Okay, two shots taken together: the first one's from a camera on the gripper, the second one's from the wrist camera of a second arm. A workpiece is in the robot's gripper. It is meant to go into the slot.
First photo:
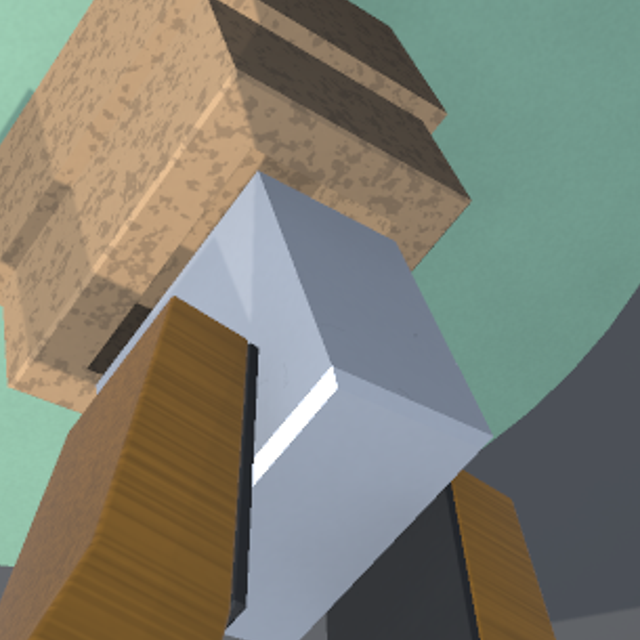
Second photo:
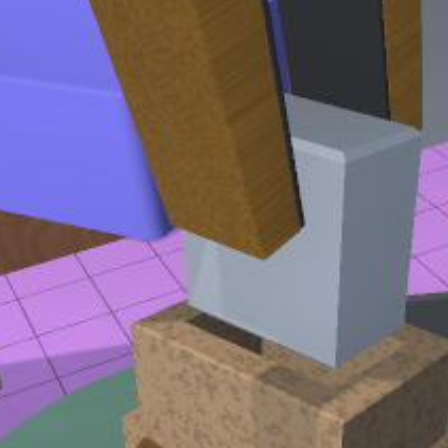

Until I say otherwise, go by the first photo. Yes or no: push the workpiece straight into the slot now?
Yes. It's lined up and straight, so push it straight in.
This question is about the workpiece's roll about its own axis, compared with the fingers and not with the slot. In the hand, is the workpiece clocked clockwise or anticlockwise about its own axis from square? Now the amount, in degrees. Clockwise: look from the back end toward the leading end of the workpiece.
0°
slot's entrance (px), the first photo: (239, 296)
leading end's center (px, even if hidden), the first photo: (242, 308)
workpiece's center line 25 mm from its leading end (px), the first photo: (301, 502)
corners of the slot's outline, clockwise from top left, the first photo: (251, 147), (395, 223), (229, 423), (86, 368)
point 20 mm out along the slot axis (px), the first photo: (284, 441)
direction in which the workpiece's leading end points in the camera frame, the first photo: [-0.22, -0.58, 0.78]
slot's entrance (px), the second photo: (295, 332)
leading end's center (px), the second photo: (294, 320)
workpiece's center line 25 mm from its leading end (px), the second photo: (297, 141)
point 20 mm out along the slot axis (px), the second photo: (297, 195)
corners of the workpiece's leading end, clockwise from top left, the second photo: (197, 309), (261, 279), (394, 332), (333, 369)
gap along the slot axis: 1.9 mm
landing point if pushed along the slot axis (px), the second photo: (294, 332)
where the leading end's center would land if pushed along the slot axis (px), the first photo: (238, 296)
